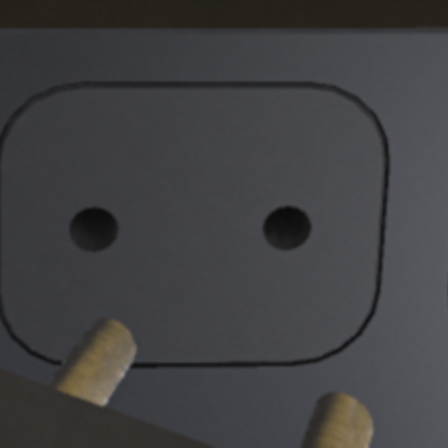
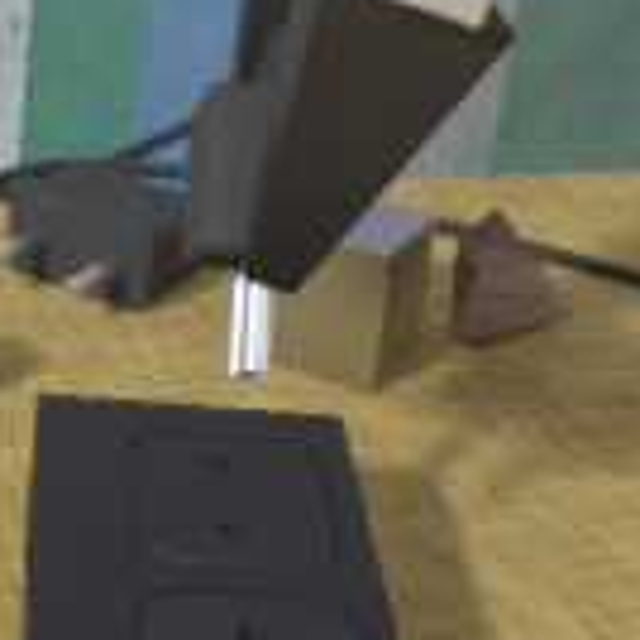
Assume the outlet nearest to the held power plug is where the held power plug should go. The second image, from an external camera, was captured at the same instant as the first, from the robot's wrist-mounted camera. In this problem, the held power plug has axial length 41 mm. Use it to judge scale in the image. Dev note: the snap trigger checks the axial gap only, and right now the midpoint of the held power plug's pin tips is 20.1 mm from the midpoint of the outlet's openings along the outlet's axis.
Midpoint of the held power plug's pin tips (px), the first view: (223, 374)
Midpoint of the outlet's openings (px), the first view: (190, 228)
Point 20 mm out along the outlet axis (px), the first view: (223, 372)
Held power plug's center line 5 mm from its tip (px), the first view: (202, 417)
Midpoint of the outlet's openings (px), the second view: (231, 495)
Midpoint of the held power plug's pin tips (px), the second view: (245, 375)
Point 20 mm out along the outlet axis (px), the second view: (246, 376)
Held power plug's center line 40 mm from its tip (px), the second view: (261, 108)
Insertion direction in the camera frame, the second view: [-0.09, 0.94, 0.32]
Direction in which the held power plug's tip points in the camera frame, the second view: [-0.07, 0.99, -0.15]
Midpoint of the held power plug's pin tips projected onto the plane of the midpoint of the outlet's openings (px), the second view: (230, 495)
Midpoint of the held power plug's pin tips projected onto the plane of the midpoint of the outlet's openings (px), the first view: (190, 229)
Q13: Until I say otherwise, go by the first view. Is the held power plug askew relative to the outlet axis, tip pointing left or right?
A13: Right
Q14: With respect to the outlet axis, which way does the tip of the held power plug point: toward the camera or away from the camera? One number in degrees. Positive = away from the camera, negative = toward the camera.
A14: 7
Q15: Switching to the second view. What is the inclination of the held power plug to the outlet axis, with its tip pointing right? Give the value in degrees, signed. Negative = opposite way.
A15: 4
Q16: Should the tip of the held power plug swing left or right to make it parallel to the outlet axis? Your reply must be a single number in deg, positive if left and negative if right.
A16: 4
